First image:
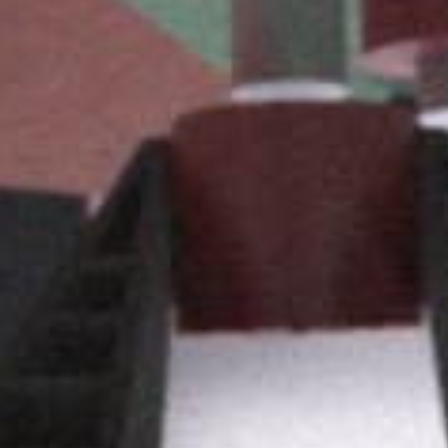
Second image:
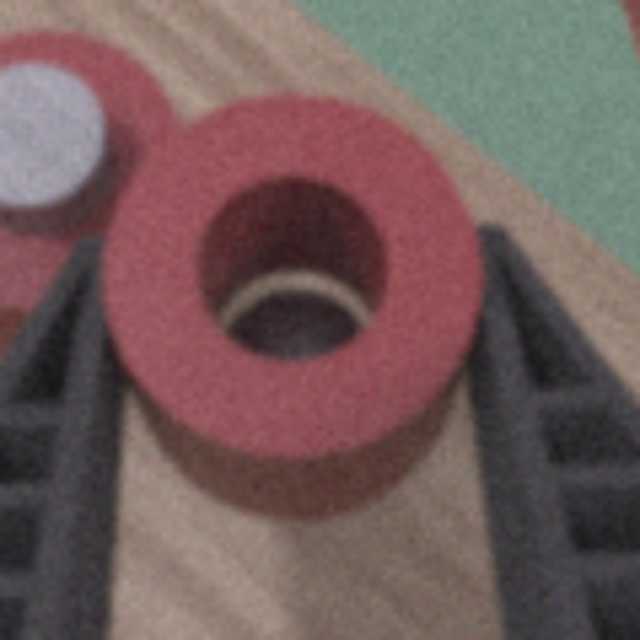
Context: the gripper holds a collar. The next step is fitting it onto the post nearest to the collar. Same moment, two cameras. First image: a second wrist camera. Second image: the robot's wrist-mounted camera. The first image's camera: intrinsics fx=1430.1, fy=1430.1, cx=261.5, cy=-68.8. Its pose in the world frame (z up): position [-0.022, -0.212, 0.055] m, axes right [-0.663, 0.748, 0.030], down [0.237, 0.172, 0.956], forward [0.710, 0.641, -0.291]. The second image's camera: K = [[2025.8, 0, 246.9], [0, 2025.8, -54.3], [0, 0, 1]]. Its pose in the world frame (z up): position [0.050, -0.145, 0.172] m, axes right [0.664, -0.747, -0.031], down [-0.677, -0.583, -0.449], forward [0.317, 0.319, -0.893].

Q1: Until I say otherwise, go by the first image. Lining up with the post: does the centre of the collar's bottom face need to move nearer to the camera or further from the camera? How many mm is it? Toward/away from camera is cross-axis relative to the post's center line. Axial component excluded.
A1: 0.0 mm

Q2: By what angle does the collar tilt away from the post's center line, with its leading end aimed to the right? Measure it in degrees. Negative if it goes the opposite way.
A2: 0

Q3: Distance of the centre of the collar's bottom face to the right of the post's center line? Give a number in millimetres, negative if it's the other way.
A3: 0.1
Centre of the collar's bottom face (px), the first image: (292, 118)
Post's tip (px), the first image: (290, 93)
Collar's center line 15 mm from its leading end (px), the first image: (297, 278)
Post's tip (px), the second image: (296, 364)
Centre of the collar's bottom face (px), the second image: (295, 354)
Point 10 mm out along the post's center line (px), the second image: (295, 324)
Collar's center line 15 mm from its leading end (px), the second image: (292, 291)
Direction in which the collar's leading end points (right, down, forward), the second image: [0.03, 0.45, 0.89]
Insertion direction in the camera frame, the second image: [0.03, 0.45, 0.89]
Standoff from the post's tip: 2.5 mm
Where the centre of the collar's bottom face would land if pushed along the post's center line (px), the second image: (295, 364)
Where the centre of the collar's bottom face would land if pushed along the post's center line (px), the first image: (291, 93)
